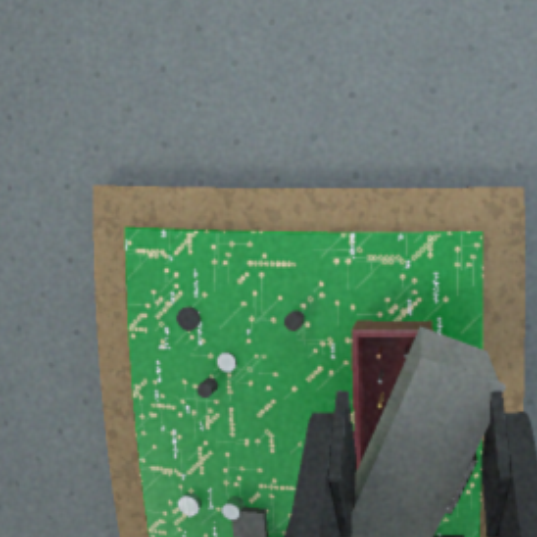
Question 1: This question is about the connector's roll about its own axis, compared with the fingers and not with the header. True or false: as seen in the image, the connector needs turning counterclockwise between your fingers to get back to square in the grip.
True
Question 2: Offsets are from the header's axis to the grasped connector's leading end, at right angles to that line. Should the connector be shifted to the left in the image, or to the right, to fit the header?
It should be shifted to the left.
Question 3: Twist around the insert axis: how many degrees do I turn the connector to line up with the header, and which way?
22.6°, counterclockwise
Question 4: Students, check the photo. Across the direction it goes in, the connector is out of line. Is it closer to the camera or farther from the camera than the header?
Closer
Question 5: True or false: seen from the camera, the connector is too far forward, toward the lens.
True
